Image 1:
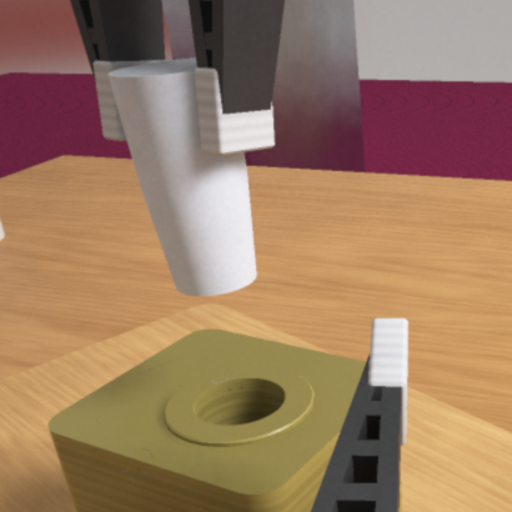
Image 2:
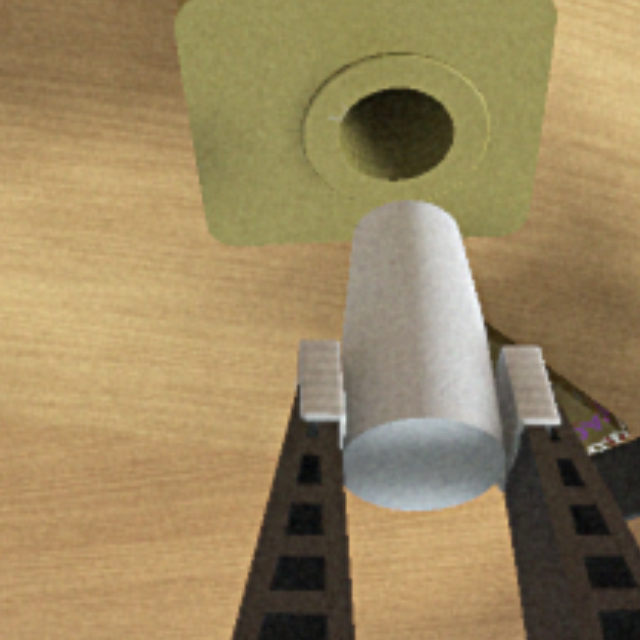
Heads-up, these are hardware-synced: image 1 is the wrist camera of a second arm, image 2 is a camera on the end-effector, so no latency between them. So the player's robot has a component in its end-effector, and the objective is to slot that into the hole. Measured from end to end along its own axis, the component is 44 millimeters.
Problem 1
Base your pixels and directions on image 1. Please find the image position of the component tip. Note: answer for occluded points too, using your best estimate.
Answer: [216, 280]
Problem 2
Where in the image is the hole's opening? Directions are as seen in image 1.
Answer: [239, 400]
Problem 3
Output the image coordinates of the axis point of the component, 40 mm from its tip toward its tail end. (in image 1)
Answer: [174, 89]
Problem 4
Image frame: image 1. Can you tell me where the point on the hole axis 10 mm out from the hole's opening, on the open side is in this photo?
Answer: [233, 364]
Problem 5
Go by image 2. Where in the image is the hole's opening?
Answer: [396, 136]
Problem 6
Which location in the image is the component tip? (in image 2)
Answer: [406, 241]
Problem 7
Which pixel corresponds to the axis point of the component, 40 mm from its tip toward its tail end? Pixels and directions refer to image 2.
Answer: [420, 442]
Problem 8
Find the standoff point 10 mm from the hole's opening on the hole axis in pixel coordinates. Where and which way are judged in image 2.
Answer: [401, 168]
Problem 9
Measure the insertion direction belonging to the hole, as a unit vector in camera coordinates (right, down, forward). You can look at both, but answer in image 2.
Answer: [0.01, -0.82, 0.57]
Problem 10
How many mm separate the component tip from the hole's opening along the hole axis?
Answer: 30.4 mm
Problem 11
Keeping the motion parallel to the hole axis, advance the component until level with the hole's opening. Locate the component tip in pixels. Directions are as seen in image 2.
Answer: [389, 132]
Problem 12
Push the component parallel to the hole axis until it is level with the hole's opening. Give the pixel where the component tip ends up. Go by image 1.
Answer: [237, 397]
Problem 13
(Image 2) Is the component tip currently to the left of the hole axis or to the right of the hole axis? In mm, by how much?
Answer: Left, 1.2 mm
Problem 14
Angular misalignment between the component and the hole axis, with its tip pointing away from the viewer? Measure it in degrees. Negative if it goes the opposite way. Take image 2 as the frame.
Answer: -0.1
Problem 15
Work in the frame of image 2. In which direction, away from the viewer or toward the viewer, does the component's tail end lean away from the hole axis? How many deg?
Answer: Away, 0.1 degrees
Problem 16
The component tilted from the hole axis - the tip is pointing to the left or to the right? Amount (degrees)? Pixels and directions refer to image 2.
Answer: Right, 2.5 degrees
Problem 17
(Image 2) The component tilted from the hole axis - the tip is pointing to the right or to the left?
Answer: Right
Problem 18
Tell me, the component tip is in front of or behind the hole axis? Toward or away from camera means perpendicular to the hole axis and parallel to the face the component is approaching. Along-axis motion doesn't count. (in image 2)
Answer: In front
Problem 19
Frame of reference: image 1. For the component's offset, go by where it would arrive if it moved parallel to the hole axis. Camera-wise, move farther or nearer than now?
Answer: Nearer
